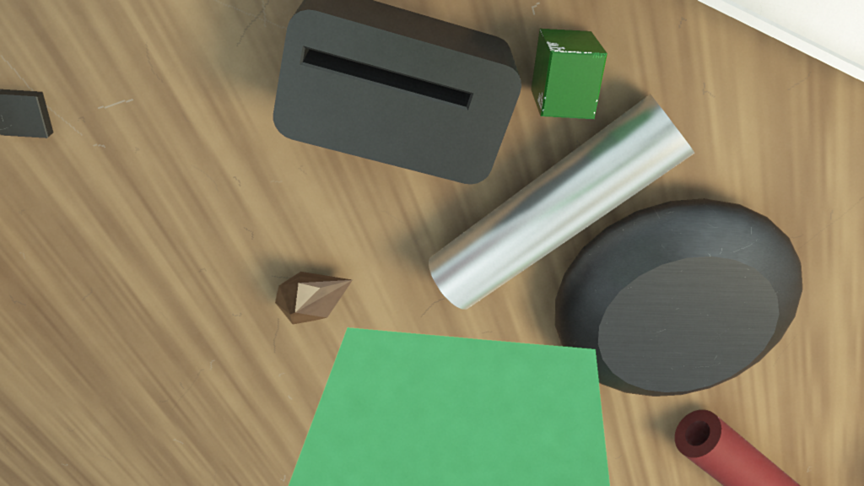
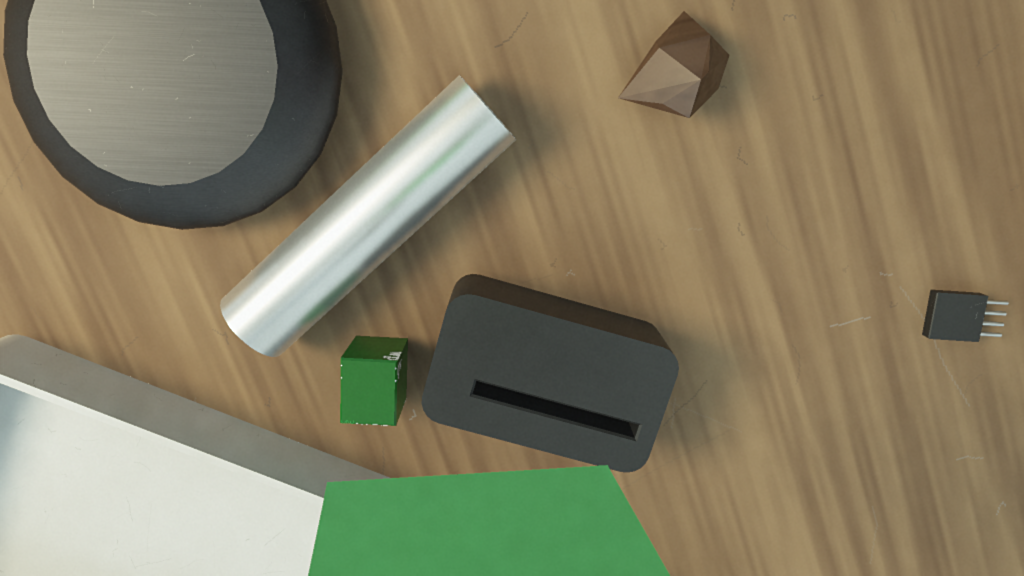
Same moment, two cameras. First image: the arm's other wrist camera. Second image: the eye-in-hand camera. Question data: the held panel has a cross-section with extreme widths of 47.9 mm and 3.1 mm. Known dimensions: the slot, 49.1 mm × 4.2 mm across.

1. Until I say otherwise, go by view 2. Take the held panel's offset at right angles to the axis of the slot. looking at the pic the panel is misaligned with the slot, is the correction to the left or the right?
to the right

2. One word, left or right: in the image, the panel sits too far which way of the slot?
left

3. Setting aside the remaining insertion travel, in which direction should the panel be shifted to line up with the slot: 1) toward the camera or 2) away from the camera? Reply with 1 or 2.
2

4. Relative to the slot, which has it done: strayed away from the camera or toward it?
toward

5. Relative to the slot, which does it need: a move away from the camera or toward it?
away

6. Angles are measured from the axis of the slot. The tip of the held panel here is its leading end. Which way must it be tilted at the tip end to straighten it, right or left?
right

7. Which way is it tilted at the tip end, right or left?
left

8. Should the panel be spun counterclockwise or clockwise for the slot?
Clockwise
